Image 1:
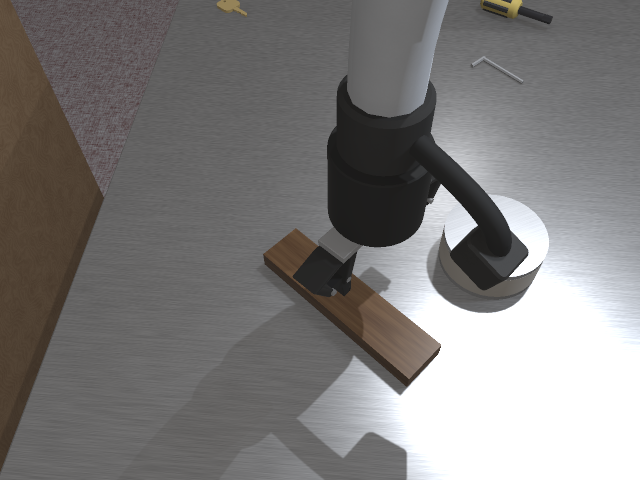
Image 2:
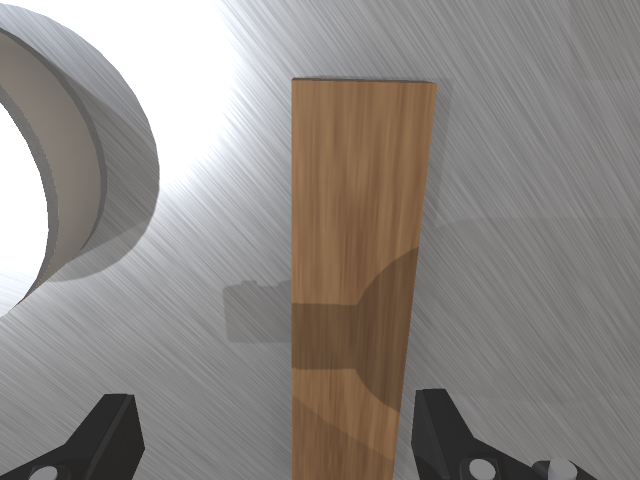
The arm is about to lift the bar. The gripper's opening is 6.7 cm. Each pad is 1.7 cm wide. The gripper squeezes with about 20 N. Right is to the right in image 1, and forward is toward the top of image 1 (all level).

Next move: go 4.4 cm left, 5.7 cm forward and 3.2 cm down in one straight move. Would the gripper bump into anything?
No
